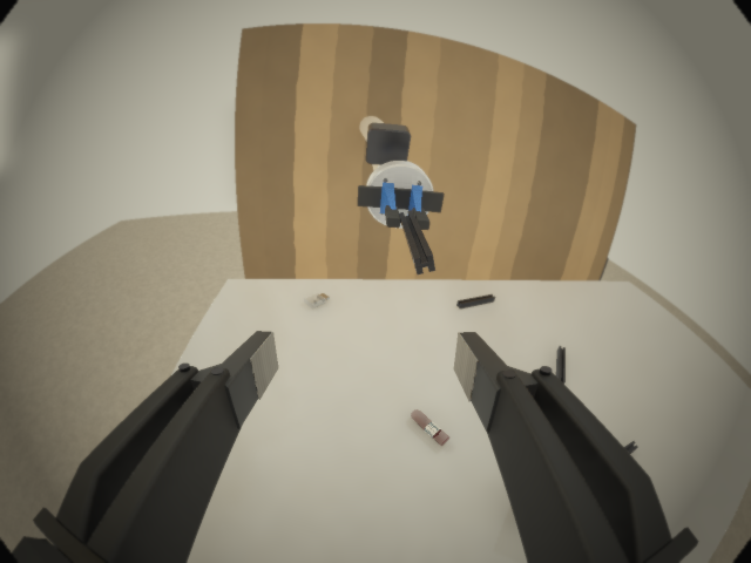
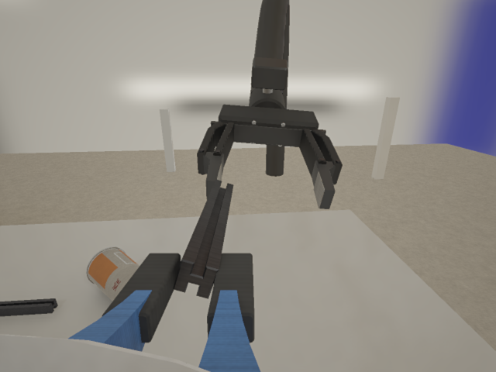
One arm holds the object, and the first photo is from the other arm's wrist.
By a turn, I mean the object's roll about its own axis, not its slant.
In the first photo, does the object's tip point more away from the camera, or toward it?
Toward

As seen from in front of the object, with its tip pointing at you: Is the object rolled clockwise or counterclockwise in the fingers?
Counterclockwise

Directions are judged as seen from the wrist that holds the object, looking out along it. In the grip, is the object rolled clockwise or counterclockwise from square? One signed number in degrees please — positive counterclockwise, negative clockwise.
-19

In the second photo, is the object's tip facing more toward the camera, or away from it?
Away

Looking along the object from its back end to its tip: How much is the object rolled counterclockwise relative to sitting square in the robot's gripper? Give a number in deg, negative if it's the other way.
-19

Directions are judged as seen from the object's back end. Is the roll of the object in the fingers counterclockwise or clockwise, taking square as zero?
Clockwise
